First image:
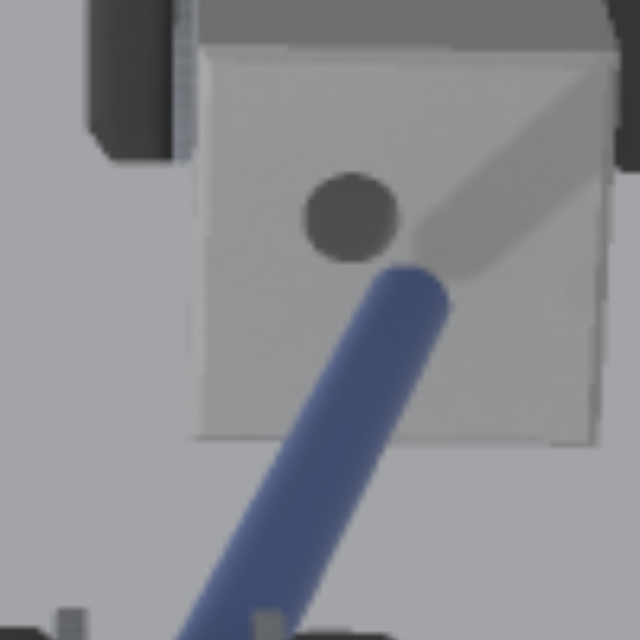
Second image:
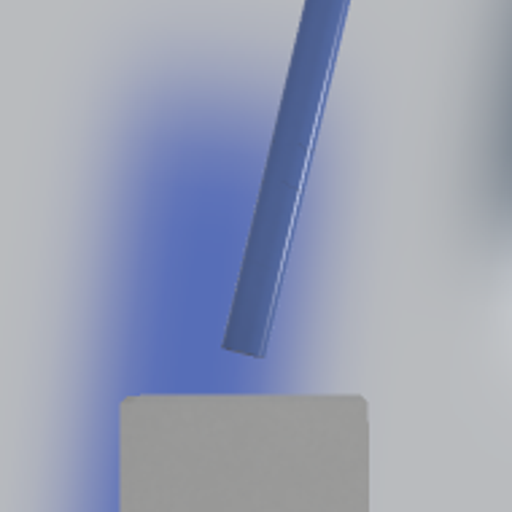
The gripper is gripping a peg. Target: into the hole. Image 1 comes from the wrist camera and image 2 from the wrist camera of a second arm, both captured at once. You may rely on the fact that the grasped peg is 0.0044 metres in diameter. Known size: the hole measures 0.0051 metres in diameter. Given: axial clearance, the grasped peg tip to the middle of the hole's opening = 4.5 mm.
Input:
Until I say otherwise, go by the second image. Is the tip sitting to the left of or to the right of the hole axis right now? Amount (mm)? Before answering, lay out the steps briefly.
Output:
Tip at [243, 353], hole at [273, 398]
Gap along the axis ≈ 4.5 mm
Pushed straight in, it lands at [243, 399]
Its miss has a component of 30.1 px to the left
Scale that way ≈ 10.53 px/mm
Offset = 30.1 / 10.53 = 2.9 mm
Answer: Left, 2.9 mm
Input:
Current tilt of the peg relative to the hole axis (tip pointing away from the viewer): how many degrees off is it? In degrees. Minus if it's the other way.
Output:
1
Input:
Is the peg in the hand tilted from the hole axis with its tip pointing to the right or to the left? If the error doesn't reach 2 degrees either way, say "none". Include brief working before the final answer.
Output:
Tip at [243, 353]
30 mm back along its center line: [314, 55]
If it were straight, that would be at [242, 47]
The difference has a component of 72.0 px to the right
At about 10.19 px/mm, that's 72.0 / 10.19 = 7.1 mm
Its back end leans asin(7.1 / 30) = 14° that way, so its tip points to the left
Answer: Left
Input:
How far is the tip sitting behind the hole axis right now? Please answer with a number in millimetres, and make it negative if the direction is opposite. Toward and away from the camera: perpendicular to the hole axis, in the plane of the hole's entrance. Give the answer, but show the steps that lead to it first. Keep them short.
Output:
The second image: tip at [243, 353], hole at [273, 398]
The first image: tip at [407, 304], hole at [351, 218]
Let g be the gap along the axis, d the offset away from the second image's camera, and s the offset to the right in the second image
s ≈ -2.9 mm
In the second image it looks 4.3 mm out along the axis: 1.0 g - 0.04 d = 4.3
In the first image it looks 4.7 mm out along the axis: 0.37 g + 0.92 d - 0.12 s = 4.7
Solving: g = 4.4 mm, d = 3.0 mm
Answer: 3.0
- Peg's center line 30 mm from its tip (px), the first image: [280, 550]
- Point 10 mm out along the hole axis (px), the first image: [358, 293]
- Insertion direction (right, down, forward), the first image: [-0.03, -0.29, 0.96]
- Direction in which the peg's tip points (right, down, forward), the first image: [0.21, -0.26, 0.94]
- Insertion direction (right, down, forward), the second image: [0.01, 0.99, -0.11]
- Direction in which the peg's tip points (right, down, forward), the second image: [-0.23, 0.97, -0.10]
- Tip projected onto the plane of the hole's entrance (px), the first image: [403, 271]
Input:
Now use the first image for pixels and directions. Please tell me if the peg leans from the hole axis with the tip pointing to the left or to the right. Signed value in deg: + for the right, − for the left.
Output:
13
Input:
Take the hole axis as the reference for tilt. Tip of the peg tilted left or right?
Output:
Right
